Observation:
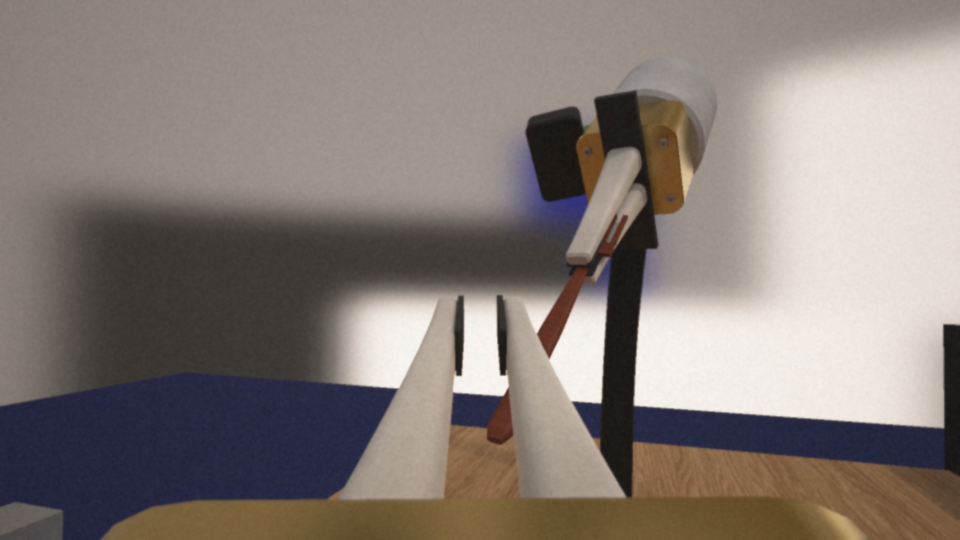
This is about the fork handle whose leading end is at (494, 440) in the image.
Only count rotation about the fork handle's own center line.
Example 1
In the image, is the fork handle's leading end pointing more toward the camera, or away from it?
toward
